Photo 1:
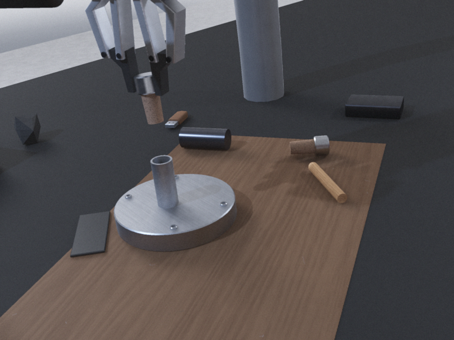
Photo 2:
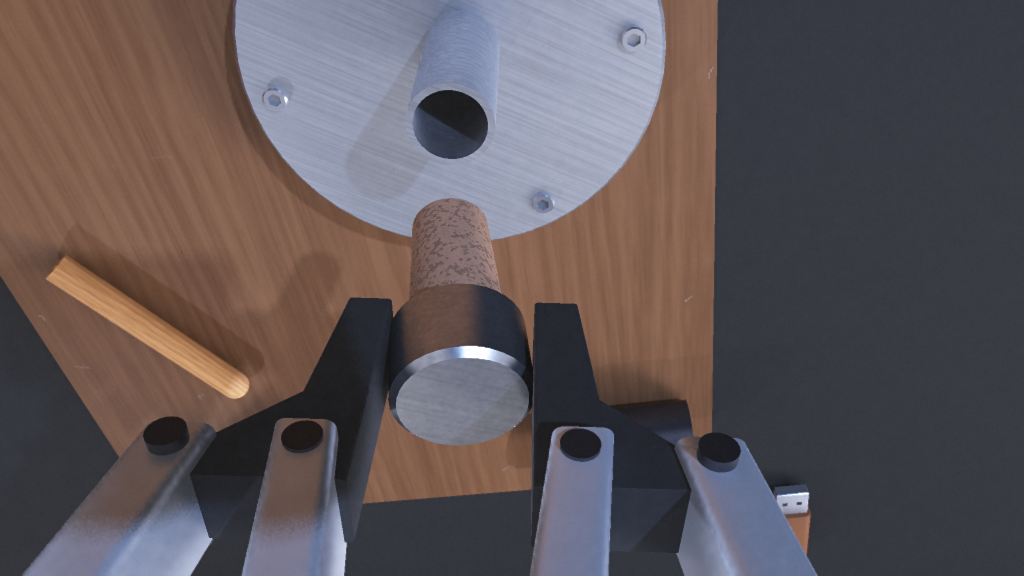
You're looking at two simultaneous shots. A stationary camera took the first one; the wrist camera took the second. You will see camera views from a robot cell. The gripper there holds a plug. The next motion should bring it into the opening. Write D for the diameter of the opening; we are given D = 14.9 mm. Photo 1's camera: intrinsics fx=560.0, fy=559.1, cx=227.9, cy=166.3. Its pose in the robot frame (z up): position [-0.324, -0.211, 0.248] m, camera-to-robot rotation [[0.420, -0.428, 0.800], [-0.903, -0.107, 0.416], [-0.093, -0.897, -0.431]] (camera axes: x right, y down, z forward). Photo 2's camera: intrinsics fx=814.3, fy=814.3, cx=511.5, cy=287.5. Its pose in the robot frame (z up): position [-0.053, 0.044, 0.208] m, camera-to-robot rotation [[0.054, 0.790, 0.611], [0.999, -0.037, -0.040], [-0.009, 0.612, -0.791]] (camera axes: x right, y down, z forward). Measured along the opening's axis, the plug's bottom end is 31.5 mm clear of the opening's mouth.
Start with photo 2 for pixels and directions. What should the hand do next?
Tilt the plug's rear end 7 deg to the left and 3 deg nearer to the camera, pivoting on its tip. Move the plug 2.5 mm to the left and 3.1 mm nearer to the camera. Then slide it straight in.
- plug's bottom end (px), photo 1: (155, 121)
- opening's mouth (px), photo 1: (161, 159)
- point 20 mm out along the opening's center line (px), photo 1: (157, 137)
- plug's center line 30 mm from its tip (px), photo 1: (148, 84)
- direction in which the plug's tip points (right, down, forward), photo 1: [0.16, 0.93, 0.33]
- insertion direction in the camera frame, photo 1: [0.09, 0.90, 0.43]
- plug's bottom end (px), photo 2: (450, 229)
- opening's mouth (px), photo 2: (450, 125)
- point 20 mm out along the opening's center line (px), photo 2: (442, 176)
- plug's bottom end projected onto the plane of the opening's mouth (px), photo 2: (461, 141)
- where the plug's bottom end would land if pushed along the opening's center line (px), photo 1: (161, 157)
